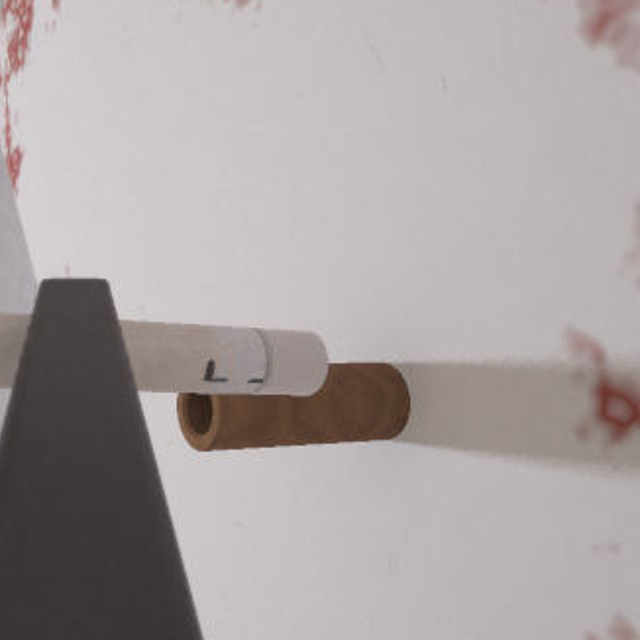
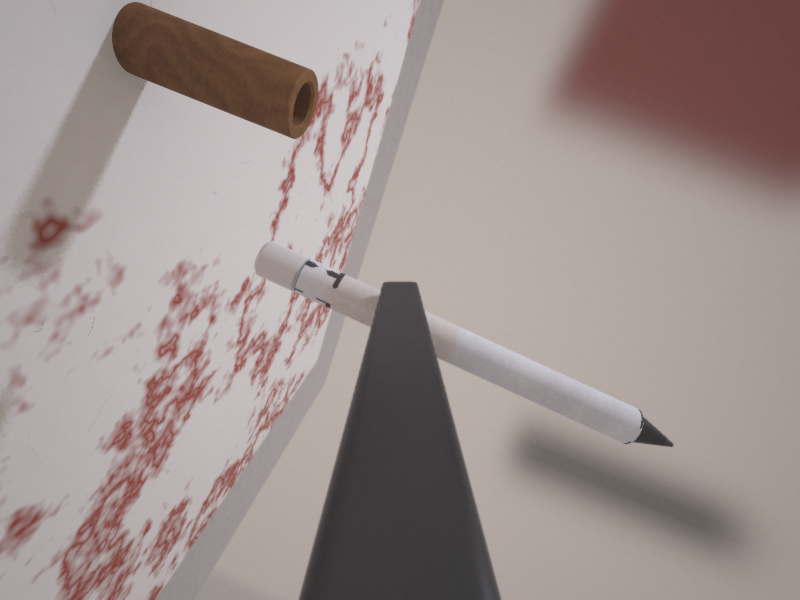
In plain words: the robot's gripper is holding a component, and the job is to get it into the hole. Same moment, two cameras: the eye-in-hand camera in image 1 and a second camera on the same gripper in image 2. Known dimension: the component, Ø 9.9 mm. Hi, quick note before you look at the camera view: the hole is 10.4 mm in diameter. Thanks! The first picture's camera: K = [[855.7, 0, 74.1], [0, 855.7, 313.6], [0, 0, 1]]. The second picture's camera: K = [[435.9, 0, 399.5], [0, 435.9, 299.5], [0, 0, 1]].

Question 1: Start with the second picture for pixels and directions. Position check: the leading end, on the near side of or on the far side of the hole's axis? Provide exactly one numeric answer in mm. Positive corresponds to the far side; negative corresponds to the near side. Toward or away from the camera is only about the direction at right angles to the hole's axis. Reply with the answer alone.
+0.5
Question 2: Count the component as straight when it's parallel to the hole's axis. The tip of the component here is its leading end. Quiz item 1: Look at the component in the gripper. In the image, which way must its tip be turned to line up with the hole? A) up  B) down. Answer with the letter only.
B
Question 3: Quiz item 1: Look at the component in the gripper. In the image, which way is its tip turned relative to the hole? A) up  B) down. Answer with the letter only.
A
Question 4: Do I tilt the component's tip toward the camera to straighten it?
No.
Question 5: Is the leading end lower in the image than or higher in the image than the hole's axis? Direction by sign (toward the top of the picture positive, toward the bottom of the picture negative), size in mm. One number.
-39.8
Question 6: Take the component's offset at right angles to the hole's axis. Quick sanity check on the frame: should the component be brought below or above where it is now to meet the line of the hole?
Above
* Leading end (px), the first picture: (311, 363)
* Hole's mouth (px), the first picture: (196, 408)
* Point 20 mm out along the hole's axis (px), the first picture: (104, 412)
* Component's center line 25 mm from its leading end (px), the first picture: (172, 357)
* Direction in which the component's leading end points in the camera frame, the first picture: [0.91, 0.06, 0.41]
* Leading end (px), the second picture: (262, 256)
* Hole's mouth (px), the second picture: (304, 105)
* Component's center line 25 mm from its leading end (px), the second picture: (347, 296)
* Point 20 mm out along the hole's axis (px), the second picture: (377, 134)
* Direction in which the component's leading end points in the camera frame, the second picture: [-0.91, -0.42, 0.00]
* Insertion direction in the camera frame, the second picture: [-0.92, -0.38, 0.04]
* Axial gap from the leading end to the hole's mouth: 2.4 mm
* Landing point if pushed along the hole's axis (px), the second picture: (253, 253)
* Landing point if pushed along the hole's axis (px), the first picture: (323, 363)
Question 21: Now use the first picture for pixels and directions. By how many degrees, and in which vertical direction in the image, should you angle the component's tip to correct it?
3° up
